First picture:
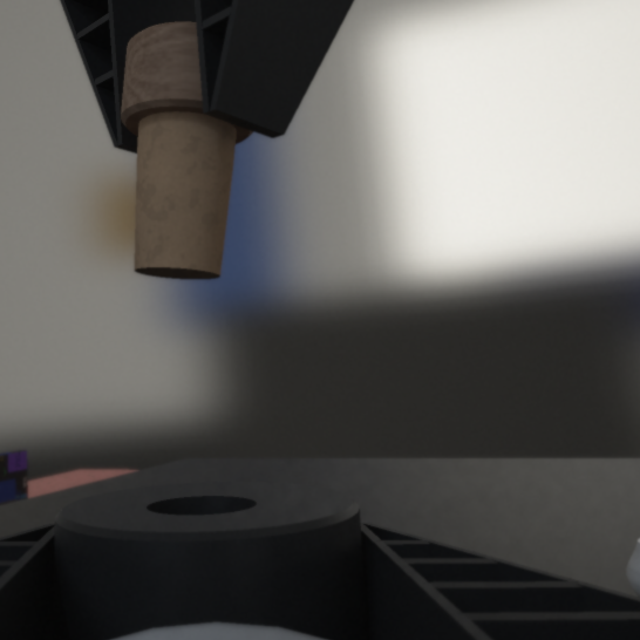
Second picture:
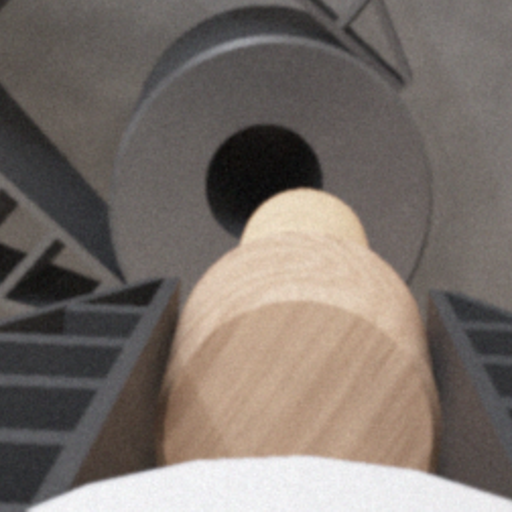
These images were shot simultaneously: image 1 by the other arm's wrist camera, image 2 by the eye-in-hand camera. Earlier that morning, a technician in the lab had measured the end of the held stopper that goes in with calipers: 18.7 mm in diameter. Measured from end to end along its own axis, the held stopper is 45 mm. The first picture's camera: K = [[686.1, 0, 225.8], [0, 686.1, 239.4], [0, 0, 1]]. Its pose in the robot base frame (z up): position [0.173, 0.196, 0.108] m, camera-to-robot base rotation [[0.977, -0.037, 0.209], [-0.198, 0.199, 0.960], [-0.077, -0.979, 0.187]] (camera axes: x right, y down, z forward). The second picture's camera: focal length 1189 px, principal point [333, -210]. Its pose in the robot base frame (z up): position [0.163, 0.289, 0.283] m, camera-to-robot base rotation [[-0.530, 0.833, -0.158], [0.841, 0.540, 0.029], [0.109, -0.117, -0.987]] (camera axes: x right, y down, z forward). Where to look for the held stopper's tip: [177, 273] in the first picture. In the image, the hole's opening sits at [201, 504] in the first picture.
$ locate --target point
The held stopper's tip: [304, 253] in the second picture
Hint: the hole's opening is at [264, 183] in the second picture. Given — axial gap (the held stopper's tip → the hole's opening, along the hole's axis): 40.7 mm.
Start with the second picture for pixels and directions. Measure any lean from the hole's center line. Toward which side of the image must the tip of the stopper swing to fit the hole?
Left

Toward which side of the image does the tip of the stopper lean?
Right
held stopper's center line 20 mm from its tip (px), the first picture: [184, 170]
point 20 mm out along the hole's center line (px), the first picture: [199, 386]
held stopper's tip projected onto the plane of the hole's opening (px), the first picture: [181, 503]

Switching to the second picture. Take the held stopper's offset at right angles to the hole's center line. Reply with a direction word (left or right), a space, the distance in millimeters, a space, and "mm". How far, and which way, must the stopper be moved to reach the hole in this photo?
left 3.7 mm

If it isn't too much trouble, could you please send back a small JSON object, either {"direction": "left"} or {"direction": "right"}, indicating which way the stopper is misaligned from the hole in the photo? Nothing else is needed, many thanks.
{"direction": "right"}
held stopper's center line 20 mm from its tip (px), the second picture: [302, 320]

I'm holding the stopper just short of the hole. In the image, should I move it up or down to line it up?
down
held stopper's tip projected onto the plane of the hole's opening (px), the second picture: [287, 173]
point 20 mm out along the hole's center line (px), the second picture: [268, 219]

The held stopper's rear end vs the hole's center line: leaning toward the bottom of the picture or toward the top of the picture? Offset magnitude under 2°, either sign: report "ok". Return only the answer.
down
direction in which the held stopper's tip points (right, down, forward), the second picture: [-0.01, 0.02, 1.00]
